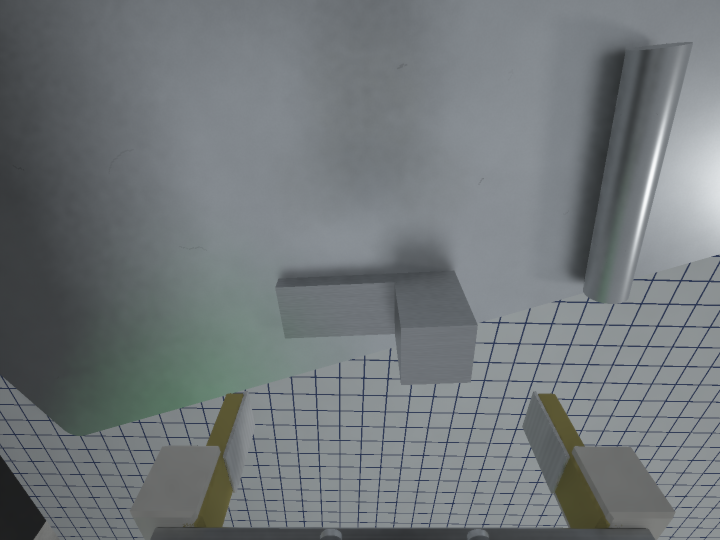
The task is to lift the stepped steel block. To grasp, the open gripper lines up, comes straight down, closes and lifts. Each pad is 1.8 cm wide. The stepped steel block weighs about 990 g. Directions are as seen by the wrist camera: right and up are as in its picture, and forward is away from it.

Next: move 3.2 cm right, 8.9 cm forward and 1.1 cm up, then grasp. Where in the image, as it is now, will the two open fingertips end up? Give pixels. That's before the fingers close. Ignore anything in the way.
(348, 334) and (514, 334)

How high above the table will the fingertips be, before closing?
3.7 cm

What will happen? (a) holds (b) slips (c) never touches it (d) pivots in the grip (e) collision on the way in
a
